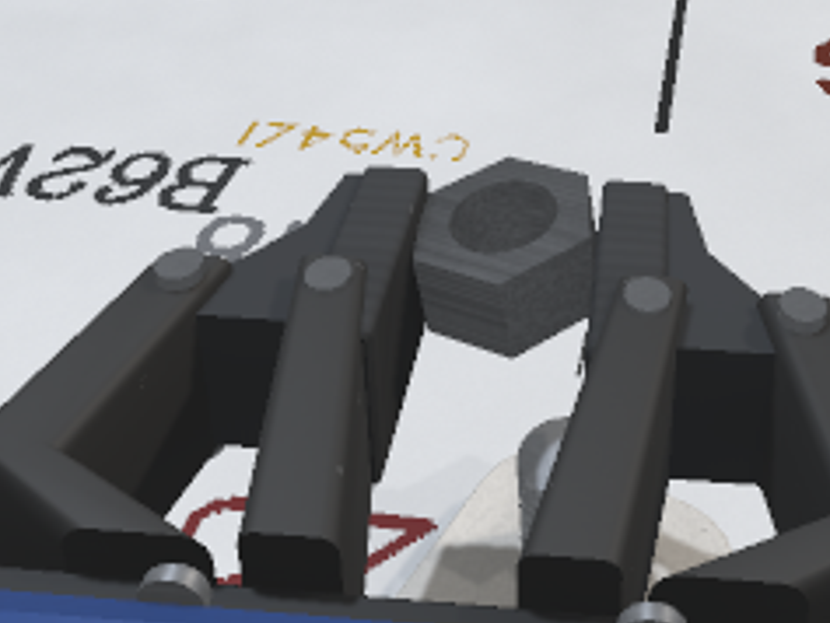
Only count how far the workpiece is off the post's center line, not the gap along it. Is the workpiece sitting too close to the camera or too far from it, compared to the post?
Too far

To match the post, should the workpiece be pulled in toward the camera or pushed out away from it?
Pulled in

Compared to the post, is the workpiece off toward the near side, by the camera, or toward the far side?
Toward the far side, 3.4 mm.

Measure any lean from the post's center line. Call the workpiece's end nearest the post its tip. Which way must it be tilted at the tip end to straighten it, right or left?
left

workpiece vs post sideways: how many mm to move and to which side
4.5 mm, right
